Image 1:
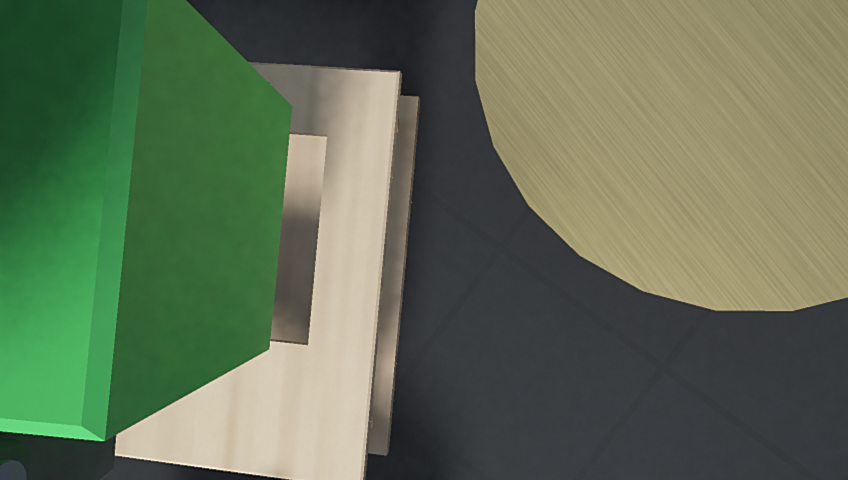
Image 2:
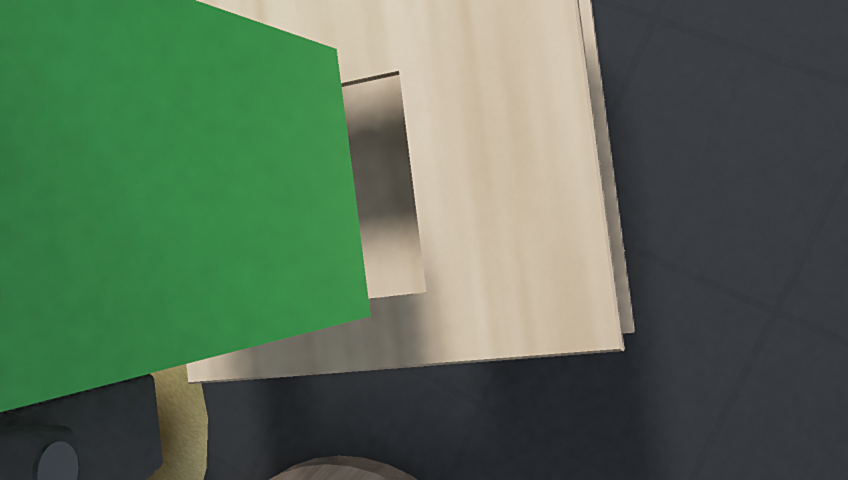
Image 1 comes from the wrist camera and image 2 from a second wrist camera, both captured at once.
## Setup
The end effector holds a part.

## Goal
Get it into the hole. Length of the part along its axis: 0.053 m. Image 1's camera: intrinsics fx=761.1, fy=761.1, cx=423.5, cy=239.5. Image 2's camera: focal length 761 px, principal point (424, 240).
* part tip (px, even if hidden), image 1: (163, 217)
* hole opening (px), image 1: (217, 230)
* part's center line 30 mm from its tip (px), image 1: (53, 202)
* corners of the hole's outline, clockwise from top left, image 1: (130, 120), (327, 134), (308, 345), (111, 323)
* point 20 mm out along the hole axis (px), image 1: (157, 226)
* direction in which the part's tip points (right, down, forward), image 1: [0.02, 0.02, 1.00]
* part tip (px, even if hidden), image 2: (253, 201)
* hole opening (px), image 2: (313, 197)
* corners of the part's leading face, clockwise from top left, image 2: (154, 110), (335, 62), (366, 306), (180, 324)
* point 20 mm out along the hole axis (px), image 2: (241, 190)
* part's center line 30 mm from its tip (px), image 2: (58, 199)
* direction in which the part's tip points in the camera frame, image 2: [0.44, -0.04, 0.90]
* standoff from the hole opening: 18.0 mm
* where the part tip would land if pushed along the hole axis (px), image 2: (315, 205)
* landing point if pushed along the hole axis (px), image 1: (216, 222)

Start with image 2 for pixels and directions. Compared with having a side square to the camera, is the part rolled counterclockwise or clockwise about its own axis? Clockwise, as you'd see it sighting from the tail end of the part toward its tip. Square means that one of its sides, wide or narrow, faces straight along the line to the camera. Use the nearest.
counterclockwise

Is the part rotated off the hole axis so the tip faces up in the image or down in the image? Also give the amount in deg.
up, 2.2 degrees

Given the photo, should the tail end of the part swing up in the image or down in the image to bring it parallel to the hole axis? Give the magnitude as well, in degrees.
up, 2.2 degrees

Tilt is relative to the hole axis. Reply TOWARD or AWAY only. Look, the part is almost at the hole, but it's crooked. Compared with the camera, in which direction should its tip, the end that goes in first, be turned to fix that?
AWAY

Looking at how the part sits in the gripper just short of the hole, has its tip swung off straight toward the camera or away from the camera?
Its tip has swung 6.4° toward the camera.

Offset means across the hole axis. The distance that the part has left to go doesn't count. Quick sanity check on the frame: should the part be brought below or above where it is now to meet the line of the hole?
Above

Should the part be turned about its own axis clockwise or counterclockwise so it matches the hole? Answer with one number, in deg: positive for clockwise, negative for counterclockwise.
0.0

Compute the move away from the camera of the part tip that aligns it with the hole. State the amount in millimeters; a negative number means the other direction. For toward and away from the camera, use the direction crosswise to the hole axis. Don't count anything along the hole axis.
0.5

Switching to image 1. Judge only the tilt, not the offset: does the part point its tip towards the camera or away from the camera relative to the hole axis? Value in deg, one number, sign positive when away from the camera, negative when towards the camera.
6.8

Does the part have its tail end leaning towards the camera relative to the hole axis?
yes
